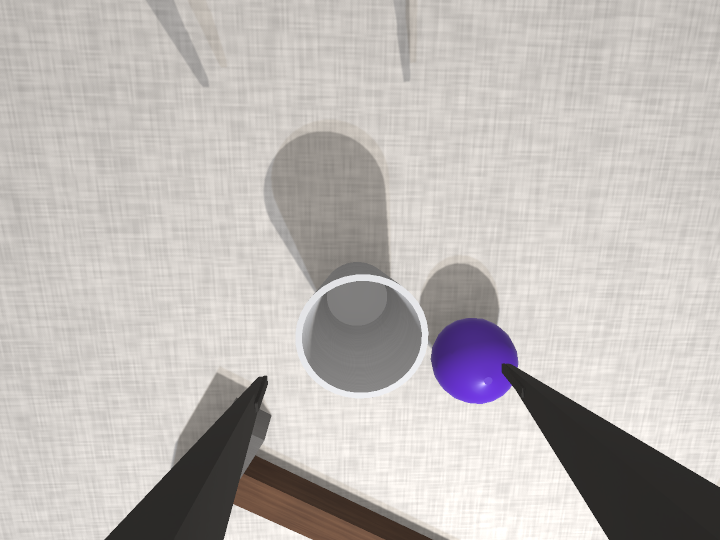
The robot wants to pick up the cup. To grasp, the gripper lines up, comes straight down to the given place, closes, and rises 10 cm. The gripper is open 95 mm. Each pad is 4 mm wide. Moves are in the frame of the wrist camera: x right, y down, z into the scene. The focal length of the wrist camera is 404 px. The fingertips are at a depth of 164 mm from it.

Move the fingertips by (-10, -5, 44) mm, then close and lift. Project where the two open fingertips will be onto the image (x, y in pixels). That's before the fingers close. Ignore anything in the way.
(268, 345) and (452, 336)

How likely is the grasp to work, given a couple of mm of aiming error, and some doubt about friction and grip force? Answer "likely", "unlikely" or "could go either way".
unlikely
